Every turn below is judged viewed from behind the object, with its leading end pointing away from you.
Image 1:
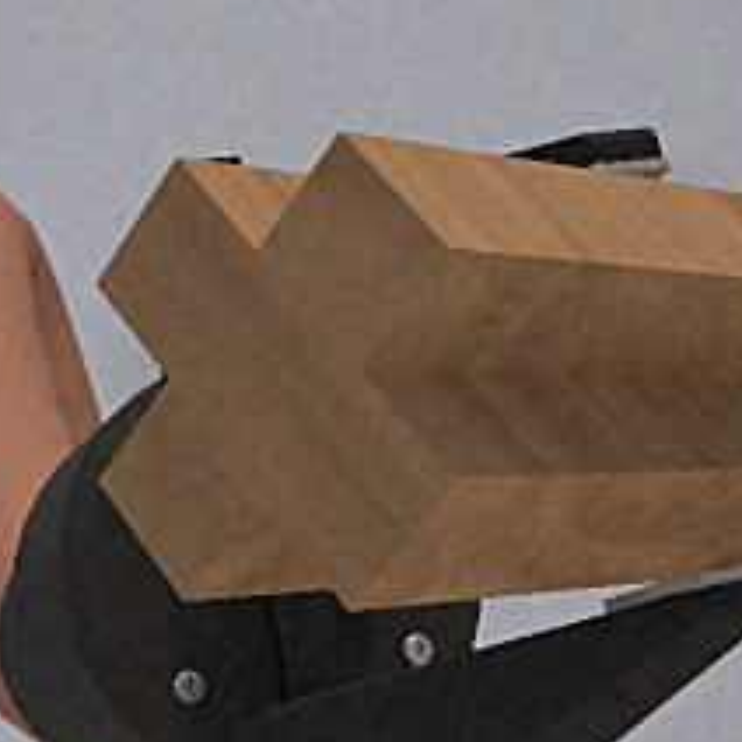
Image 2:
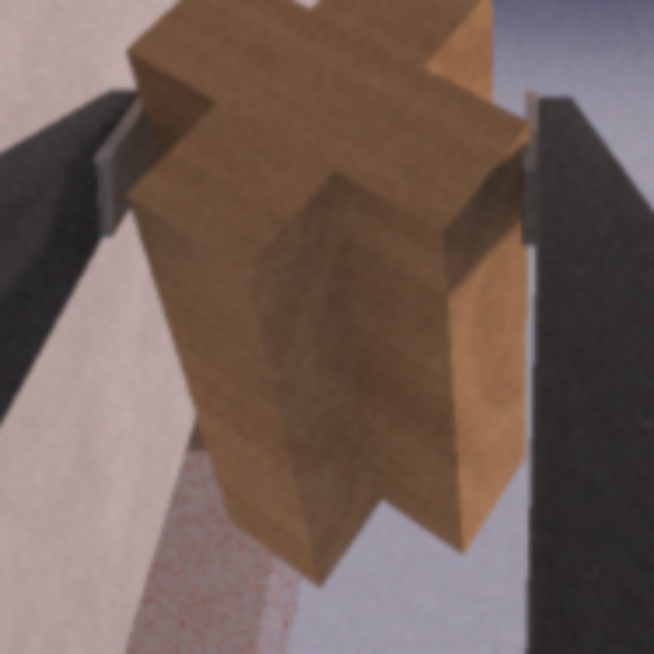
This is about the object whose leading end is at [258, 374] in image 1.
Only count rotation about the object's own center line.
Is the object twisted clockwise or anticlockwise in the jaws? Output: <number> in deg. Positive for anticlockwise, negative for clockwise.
-31
